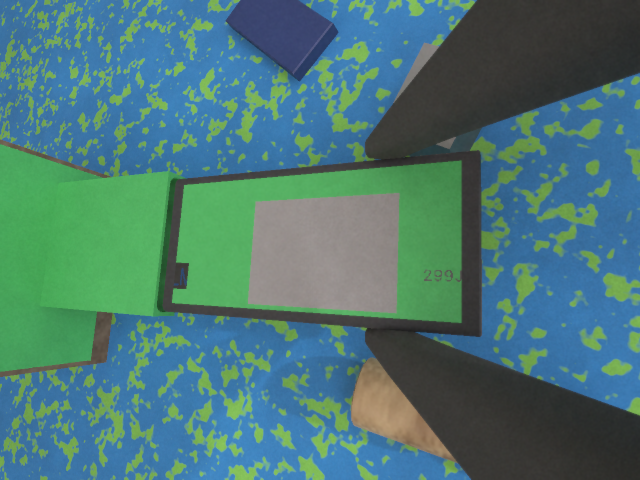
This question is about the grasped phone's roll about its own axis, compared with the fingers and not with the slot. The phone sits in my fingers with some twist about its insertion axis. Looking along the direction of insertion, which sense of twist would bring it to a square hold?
Counterclockwise
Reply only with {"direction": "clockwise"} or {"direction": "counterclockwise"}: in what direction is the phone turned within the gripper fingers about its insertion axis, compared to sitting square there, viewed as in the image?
{"direction": "clockwise"}
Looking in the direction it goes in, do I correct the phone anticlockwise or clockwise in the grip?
anticlockwise
